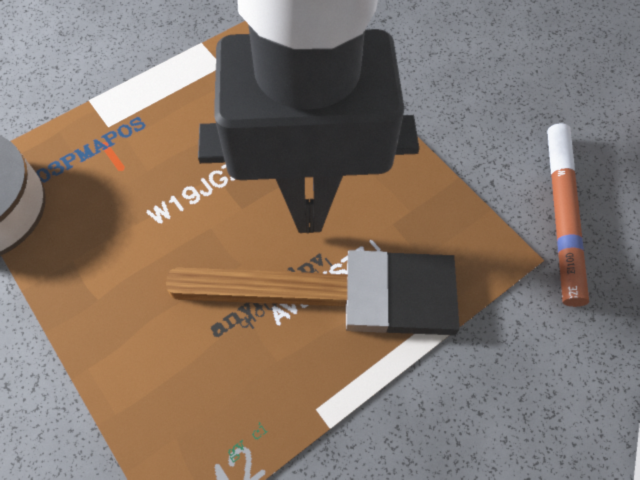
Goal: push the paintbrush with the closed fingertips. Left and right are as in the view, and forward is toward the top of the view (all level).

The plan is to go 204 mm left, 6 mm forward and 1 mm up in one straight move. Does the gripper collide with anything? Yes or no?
Yes
